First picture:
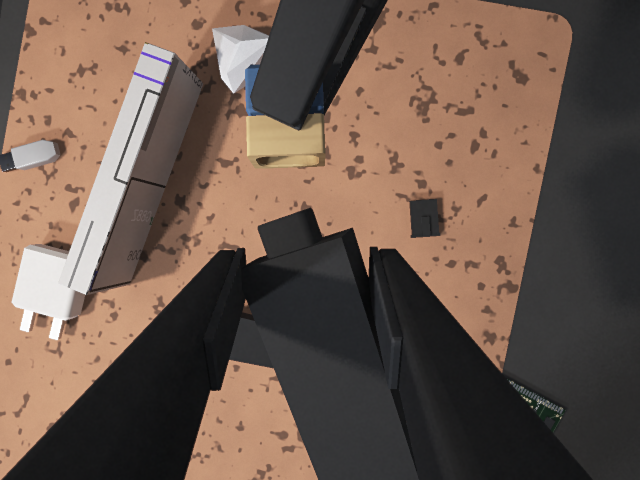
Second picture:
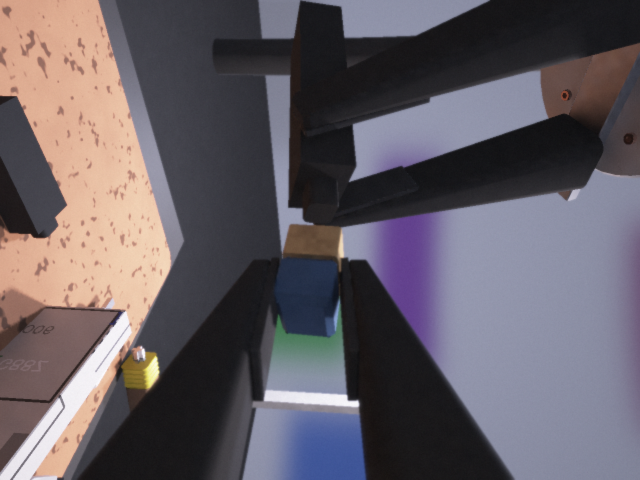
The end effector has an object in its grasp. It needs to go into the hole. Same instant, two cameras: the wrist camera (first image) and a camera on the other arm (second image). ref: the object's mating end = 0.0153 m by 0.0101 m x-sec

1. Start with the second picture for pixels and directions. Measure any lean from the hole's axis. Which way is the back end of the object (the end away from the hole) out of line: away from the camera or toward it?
Toward it
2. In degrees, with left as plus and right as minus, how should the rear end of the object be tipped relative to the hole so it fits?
-11°
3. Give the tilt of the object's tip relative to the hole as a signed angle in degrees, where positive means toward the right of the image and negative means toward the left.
+11°
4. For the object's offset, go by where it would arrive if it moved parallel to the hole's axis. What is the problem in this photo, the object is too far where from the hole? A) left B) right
A
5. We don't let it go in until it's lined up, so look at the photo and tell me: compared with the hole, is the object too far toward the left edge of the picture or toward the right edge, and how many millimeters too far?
Toward the left edge, 1 mm
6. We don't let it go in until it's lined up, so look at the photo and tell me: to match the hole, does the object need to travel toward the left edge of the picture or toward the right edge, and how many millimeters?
Toward the right edge, 1 mm
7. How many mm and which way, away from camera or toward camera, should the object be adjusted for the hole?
2 mm toward the camera.
